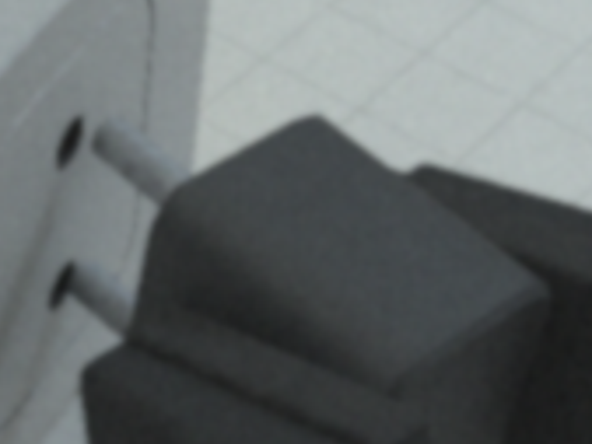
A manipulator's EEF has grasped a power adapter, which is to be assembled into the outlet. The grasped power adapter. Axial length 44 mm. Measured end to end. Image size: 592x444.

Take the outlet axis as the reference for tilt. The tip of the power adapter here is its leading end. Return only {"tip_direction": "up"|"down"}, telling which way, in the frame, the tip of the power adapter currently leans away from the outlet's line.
{"tip_direction": "up"}
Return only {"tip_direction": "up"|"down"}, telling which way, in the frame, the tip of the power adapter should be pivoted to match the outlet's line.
{"tip_direction": "down"}
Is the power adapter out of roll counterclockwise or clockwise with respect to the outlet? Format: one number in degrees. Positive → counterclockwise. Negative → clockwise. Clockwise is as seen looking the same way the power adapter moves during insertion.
-3
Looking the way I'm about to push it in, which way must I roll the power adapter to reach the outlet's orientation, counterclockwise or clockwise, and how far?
Counterclockwise, 3°.
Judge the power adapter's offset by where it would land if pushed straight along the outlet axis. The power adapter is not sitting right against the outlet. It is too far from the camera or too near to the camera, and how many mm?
Too far from the camera, by 2.0 mm.
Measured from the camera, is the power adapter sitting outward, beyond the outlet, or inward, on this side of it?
Outward
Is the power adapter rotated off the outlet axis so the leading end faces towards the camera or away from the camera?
Away
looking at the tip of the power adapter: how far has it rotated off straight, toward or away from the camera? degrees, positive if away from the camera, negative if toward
+11°
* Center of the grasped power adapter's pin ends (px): [92, 205]
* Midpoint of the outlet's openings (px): [65, 216]
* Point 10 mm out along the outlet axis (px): [158, 254]
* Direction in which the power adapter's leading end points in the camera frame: [-0.66, -0.56, 0.49]
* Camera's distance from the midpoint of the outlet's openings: 23.4 cm
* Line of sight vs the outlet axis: 71°
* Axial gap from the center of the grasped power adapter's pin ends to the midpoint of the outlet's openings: 1.4 mm
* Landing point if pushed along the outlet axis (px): [79, 200]
